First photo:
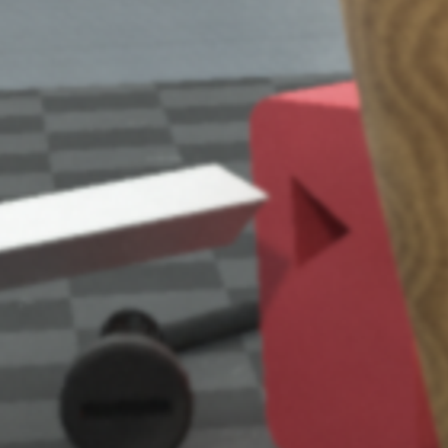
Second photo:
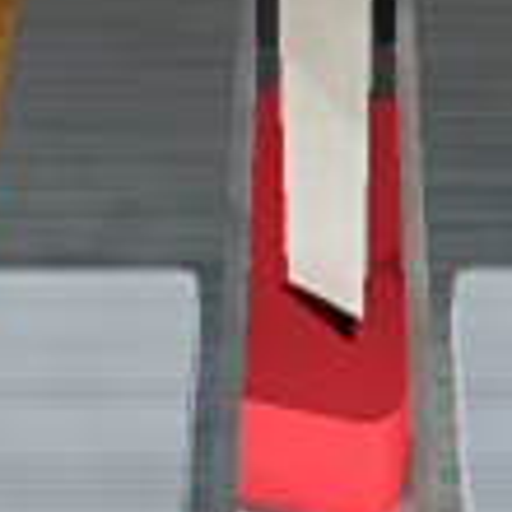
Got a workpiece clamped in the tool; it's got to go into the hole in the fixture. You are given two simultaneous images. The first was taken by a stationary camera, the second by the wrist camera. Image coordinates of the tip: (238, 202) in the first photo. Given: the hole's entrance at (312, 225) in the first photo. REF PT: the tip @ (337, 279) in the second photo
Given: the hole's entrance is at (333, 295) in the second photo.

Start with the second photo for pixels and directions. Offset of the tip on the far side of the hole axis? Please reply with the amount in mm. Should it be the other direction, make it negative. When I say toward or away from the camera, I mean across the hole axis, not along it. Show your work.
The second photo: tip at (337, 279), hole at (333, 295)
The first photo: tip at (238, 202), hole at (312, 225)
Let g be the gap along the axis, d the offset away from the second photo's camera, and s the offset to the right in the second photo
s ≈ 0.4 mm
In the second photo it looks 1.5 mm out along the axis: 0.52 g + 0.85 d = 1.5
In the first photo it looks 7.3 mm out along the axis: 0.74 g + 0.02 d + 0.67 s = 7.3
Solving: g = 9.6 mm, d = -4.1 mm
Final answer: -4.1
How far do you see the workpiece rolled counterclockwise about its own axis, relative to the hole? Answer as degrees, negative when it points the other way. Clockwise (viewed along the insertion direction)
12
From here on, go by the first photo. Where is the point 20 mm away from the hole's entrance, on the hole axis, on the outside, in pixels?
(176, 254)
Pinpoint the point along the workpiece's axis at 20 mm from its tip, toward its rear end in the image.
(97, 229)
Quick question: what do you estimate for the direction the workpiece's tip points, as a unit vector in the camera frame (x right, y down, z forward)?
[0.66, -0.24, 0.71]
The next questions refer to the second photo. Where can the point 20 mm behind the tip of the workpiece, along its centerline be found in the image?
(338, 164)
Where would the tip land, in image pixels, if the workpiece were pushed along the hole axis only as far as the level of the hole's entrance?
(337, 329)
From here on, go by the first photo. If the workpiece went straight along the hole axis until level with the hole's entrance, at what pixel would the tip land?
(303, 189)
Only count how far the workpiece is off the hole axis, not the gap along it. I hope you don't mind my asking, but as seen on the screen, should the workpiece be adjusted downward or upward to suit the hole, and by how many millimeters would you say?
Downward, 4.1 mm
